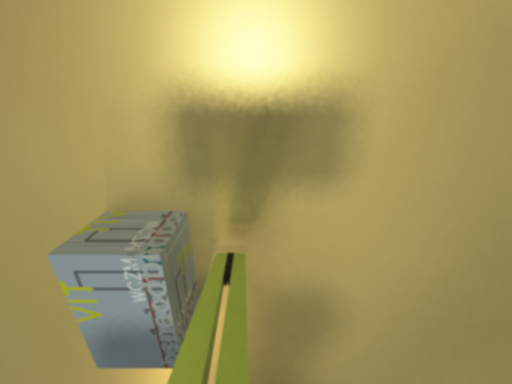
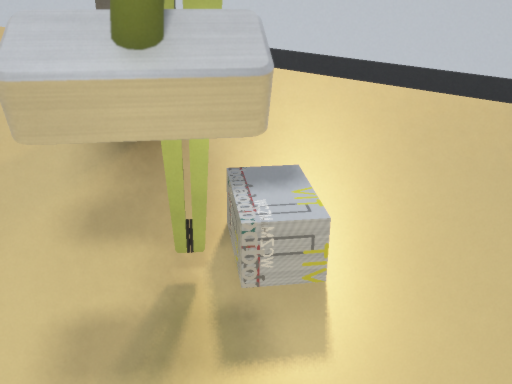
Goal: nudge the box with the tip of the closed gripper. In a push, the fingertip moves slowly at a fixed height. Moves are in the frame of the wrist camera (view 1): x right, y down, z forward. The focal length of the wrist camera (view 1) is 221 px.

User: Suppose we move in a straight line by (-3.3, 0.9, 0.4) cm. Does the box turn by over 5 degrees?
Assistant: No.
